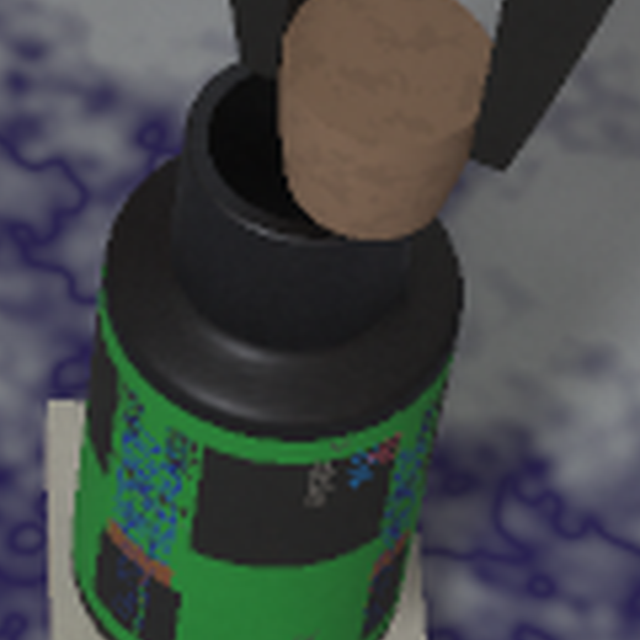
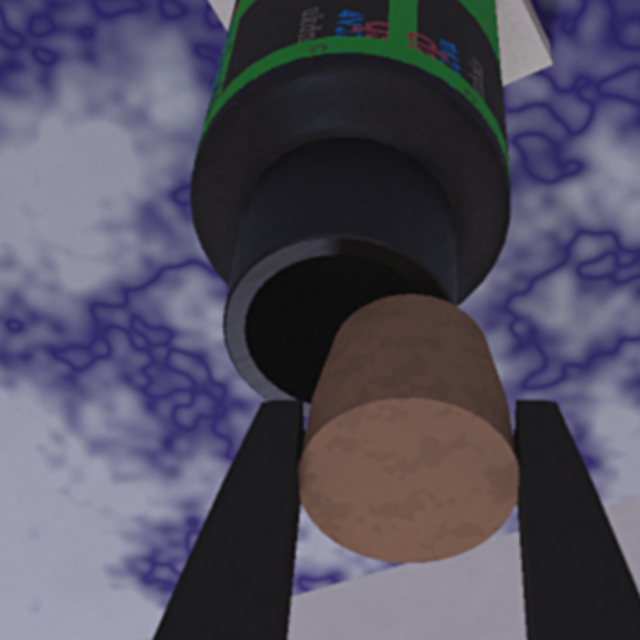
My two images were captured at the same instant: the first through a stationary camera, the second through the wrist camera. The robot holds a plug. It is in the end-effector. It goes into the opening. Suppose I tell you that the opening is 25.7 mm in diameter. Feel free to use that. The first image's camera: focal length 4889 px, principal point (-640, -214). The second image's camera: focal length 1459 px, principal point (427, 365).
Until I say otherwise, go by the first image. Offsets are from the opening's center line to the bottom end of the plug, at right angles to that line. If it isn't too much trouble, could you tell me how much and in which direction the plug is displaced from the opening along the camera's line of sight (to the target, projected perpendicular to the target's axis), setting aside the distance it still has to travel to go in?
4.7 mm toward the camera
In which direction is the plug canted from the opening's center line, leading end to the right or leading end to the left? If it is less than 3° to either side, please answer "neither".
neither
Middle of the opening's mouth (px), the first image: (305, 142)
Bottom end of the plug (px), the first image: (367, 172)
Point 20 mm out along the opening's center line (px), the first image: (321, 51)
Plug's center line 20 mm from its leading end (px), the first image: (385, 81)
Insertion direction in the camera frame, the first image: [0.05, 0.64, 0.77]
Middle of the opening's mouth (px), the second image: (340, 334)
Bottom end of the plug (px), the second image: (410, 359)
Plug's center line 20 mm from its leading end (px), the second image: (409, 458)
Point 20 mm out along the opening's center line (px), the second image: (332, 431)
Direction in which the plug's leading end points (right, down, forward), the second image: [0.00, -0.61, 0.79]
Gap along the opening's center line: 0.23 cm
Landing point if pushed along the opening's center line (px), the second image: (410, 349)
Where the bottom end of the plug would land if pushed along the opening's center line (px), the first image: (365, 183)
